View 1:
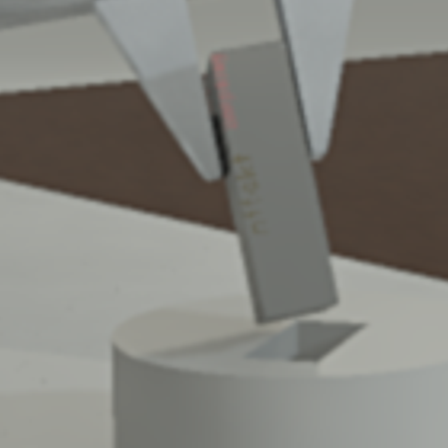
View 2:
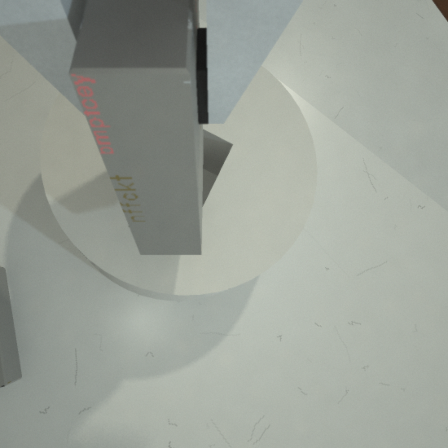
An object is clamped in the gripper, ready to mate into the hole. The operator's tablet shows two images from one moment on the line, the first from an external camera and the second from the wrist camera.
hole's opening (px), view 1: [307, 340]
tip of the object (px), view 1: [297, 315]
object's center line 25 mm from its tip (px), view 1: [275, 213]
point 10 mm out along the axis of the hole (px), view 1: [307, 299]
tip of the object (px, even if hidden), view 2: [174, 194]
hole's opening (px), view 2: [183, 183]
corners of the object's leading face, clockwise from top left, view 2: [152, 144], [201, 144], [199, 253], [142, 253]
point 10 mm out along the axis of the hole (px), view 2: [186, 172]
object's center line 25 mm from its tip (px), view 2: [165, 139]
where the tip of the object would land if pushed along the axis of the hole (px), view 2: [172, 202]
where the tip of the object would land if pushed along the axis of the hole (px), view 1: [297, 347]
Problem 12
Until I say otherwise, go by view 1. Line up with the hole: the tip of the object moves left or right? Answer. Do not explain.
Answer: right
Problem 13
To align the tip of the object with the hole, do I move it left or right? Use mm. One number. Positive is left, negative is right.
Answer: -2.5
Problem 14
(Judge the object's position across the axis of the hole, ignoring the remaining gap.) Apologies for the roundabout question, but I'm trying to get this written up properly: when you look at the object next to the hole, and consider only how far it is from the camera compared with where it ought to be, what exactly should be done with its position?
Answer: Move it farther from the camera
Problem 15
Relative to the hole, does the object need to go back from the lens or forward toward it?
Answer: Back from the lens, 7.0 mm.
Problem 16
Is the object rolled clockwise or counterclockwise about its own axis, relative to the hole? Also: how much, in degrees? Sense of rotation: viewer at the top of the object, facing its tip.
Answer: 23° counterclockwise
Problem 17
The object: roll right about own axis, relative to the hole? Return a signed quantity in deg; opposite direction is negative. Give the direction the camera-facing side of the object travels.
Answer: 23
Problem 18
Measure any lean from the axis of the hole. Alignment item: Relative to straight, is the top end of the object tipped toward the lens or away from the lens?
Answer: The top end is tipped 14° away from the lens.
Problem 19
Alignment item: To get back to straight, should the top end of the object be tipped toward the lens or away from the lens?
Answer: The top end should be tipped 14° toward the lens.
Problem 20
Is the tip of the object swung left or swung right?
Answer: It's swung right.
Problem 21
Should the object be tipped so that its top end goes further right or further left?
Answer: right
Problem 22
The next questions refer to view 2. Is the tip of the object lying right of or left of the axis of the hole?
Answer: left
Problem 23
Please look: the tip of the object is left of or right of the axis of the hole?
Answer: left
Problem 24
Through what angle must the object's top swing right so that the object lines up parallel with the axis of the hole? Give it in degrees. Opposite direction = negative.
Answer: 13
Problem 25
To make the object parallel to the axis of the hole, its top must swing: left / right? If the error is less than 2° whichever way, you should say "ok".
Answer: right
